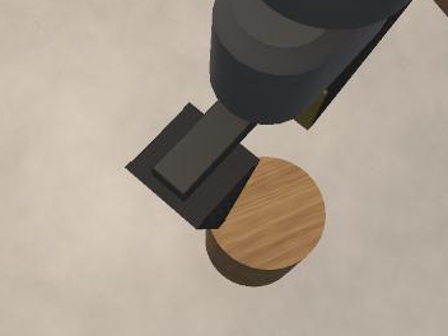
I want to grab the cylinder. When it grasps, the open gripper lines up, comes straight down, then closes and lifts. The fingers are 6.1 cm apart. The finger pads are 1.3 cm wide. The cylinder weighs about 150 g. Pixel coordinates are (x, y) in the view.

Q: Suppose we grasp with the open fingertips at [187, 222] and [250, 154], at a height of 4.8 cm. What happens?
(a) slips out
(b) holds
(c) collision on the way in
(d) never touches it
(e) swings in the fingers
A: a
